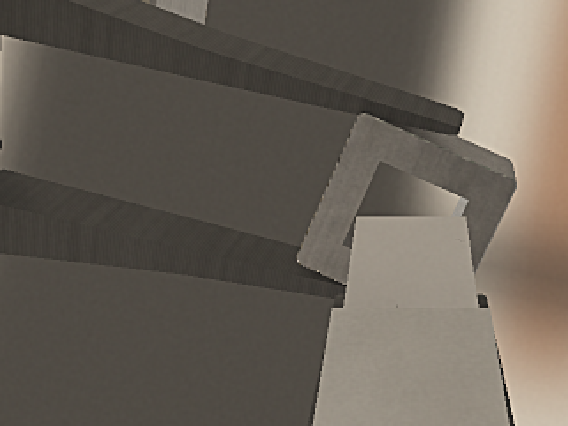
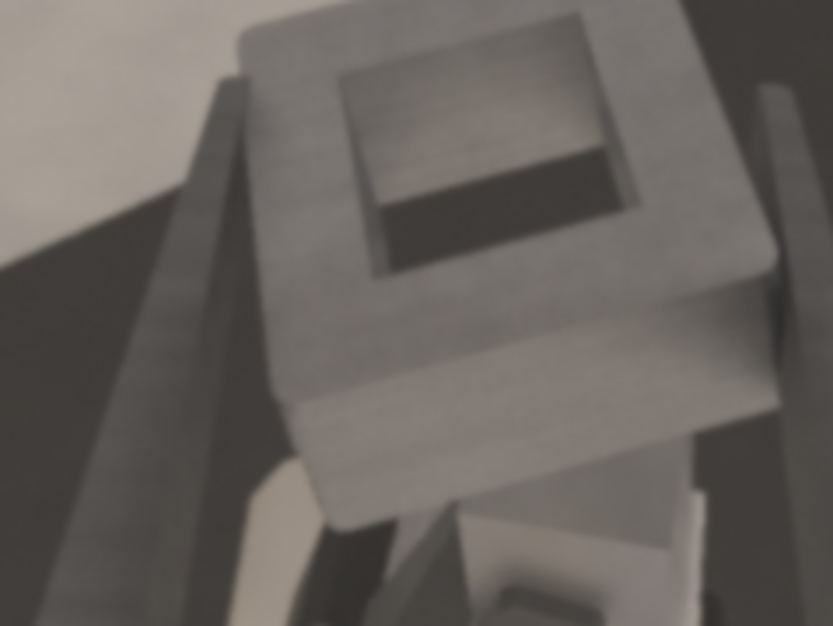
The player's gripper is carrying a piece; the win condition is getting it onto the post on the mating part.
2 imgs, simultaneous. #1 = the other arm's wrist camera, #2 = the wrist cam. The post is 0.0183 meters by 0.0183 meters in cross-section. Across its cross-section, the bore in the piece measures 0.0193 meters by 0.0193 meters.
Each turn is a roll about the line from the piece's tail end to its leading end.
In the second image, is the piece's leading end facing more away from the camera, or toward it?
away

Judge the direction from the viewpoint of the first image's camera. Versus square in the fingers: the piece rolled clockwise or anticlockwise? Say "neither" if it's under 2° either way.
clockwise
